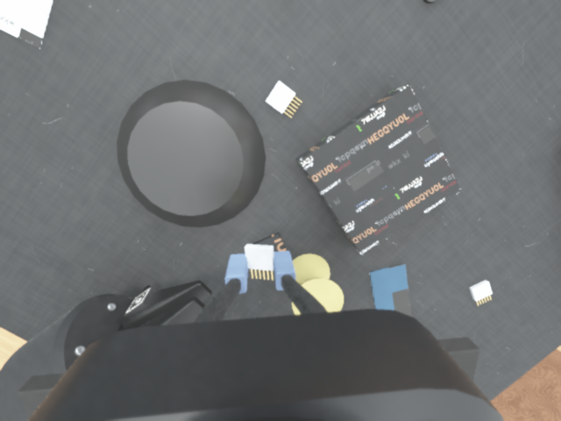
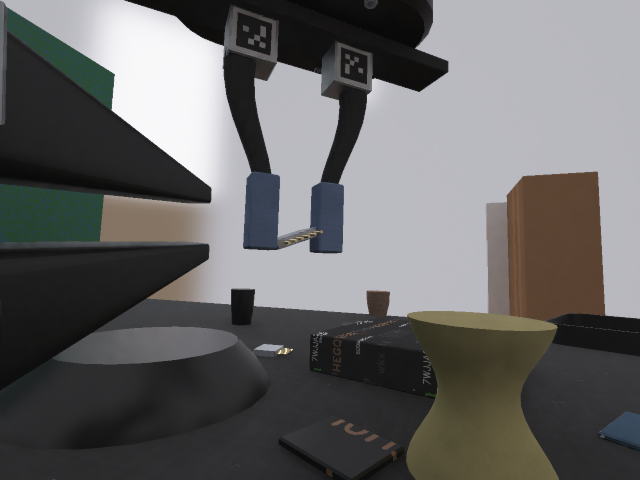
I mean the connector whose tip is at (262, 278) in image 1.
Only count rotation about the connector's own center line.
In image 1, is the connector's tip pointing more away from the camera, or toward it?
Away
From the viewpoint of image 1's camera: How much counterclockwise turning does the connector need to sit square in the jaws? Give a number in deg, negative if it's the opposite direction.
+21
